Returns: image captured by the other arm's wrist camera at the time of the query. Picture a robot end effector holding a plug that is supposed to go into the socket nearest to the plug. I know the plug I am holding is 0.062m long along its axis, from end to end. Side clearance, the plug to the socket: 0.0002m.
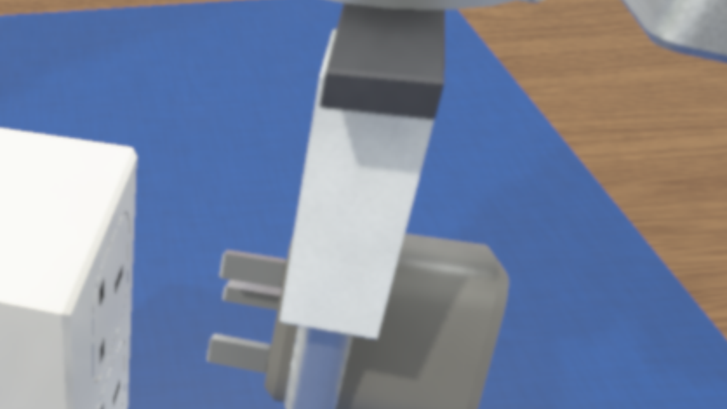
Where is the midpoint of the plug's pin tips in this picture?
[221, 296]

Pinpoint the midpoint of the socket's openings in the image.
[111, 298]

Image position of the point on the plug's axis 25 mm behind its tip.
[321, 314]

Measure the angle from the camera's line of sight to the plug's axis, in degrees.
84

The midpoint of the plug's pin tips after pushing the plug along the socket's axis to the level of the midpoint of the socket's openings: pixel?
[118, 277]

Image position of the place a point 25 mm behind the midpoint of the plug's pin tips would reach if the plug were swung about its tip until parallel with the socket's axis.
[320, 315]

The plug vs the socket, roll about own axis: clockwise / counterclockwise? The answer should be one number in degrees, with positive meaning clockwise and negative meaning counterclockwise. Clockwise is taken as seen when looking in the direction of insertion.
28

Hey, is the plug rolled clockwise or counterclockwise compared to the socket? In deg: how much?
28 deg clockwise

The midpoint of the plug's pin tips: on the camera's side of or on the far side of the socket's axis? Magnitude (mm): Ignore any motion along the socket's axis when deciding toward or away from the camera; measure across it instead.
Hard to tell from this view: probably between 4.0 mm to the camera's side and 8.0 mm to the far side. A closer look or another angle would help.

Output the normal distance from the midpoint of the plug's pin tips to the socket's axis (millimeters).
7.0
